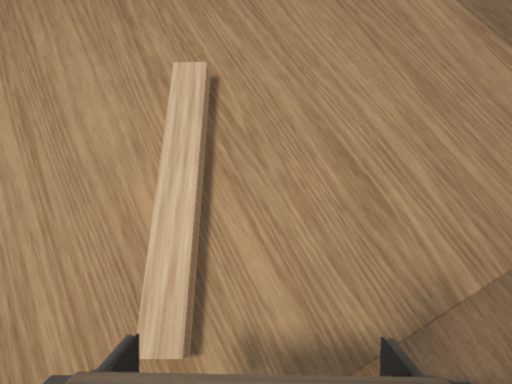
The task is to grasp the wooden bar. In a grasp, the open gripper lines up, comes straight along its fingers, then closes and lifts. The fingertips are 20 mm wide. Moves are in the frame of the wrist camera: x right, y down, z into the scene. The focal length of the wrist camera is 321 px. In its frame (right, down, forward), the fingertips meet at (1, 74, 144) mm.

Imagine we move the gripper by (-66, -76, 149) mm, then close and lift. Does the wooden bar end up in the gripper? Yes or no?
Yes

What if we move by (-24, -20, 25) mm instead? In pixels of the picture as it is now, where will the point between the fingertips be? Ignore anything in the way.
(213, 295)

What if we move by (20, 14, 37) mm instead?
(294, 348)
